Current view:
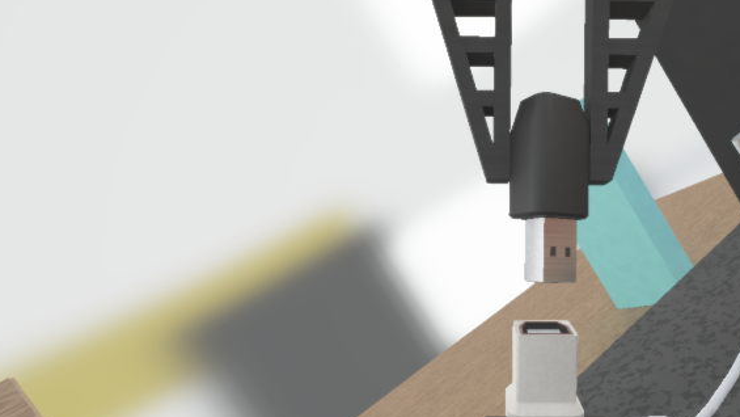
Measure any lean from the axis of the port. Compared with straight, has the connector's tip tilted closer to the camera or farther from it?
Closer to the camera.
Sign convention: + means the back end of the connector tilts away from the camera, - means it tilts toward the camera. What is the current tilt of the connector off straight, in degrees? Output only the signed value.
+7.5
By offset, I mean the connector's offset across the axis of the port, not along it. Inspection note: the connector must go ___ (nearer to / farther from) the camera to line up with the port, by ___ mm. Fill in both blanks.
Farther from, 2.0 mm
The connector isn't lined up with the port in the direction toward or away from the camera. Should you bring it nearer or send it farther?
Farther
